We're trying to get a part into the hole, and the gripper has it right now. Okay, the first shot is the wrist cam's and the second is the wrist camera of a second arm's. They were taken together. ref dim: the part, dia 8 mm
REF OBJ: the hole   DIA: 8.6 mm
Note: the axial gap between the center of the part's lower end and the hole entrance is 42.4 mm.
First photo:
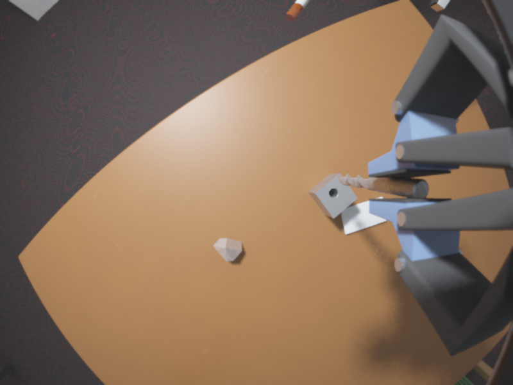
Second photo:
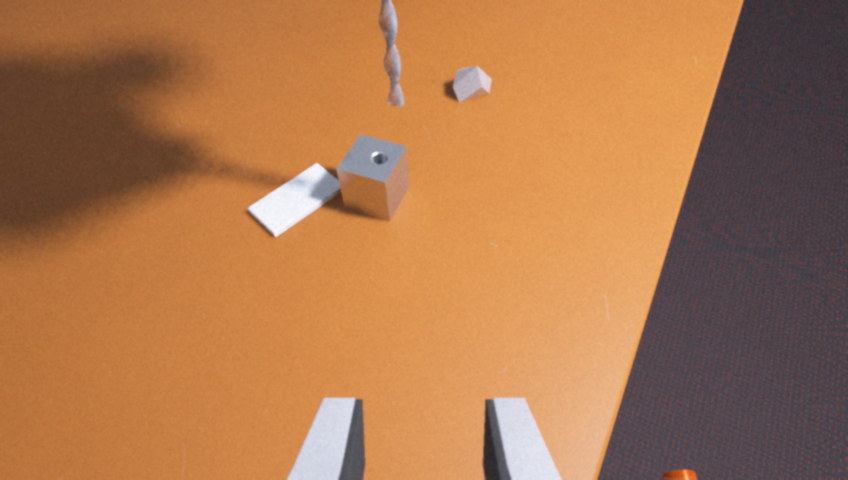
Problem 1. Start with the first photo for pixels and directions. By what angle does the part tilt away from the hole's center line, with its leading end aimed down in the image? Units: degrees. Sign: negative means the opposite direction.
-3
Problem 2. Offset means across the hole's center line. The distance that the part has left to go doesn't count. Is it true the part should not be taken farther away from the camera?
No
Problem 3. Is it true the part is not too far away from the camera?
Yes
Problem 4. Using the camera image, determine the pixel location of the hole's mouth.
(333, 193)
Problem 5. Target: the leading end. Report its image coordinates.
(341, 179)
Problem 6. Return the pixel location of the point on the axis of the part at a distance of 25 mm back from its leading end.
(353, 180)
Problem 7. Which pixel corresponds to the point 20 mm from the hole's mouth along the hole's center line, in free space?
(340, 194)
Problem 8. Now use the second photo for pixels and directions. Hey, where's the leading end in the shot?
(396, 103)
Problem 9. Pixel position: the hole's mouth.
(379, 158)
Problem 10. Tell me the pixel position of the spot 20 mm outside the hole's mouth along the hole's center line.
(376, 130)
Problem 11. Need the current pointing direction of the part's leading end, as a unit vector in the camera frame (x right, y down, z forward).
[0.04, 0.64, 0.76]
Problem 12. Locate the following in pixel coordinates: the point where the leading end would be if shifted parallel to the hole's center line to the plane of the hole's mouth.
(401, 166)
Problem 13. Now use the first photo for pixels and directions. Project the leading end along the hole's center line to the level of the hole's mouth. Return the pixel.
(325, 179)
